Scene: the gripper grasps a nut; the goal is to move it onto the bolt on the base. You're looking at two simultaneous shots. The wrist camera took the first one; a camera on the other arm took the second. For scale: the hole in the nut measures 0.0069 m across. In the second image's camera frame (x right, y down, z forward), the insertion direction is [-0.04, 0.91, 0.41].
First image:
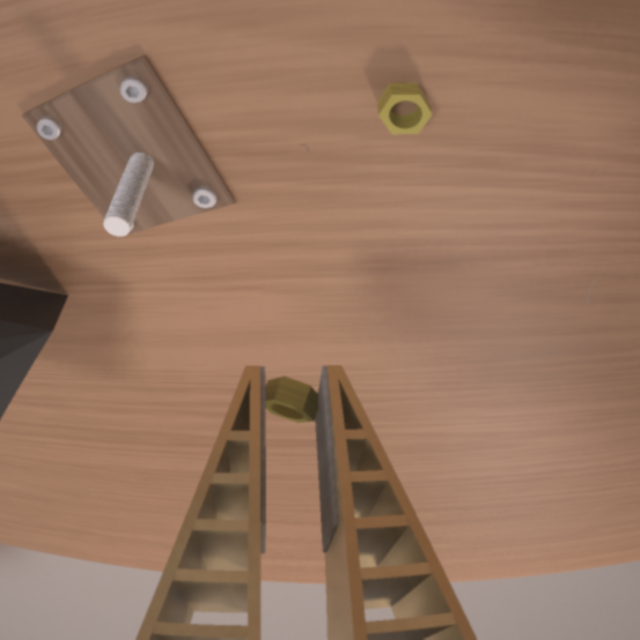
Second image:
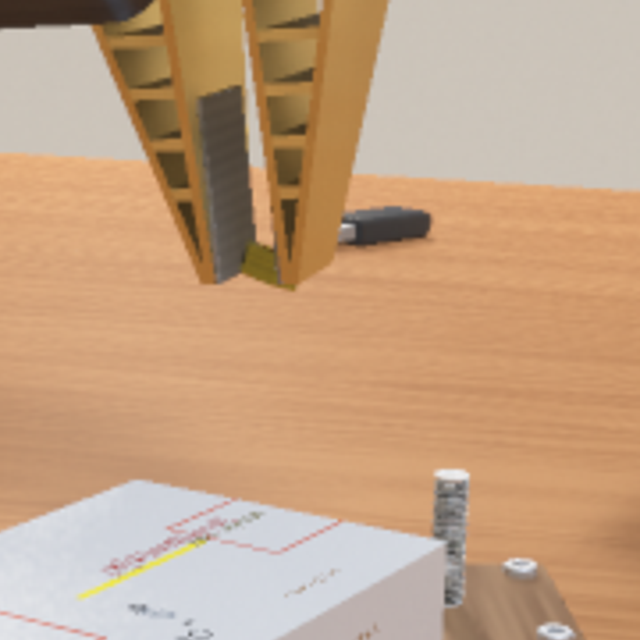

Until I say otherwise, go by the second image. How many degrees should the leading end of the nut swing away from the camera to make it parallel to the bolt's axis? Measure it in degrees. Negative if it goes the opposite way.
4
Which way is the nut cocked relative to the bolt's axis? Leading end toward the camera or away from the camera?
toward
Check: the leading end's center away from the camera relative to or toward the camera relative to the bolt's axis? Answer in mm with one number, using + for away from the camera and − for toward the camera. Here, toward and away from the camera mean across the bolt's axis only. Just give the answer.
27.4
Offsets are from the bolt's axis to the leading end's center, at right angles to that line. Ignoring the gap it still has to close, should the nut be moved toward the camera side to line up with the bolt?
Yes
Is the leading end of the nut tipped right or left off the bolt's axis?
left
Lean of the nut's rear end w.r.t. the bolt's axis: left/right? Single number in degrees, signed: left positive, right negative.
-17
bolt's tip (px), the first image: (116, 227)
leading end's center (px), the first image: (295, 388)
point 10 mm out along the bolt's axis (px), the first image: (103, 262)
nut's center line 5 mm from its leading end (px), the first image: (286, 411)
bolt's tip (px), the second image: (452, 473)
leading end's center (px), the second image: (266, 280)
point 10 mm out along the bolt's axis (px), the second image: (455, 413)
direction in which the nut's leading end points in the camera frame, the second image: [-0.33, 0.89, 0.32]
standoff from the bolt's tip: 24.9 mm
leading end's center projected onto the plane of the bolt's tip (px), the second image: (264, 424)
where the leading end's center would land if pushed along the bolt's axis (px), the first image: (301, 289)
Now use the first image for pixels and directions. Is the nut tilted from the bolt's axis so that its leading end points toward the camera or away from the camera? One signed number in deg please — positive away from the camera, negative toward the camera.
-12
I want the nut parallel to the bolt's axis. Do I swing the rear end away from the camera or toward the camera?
toward
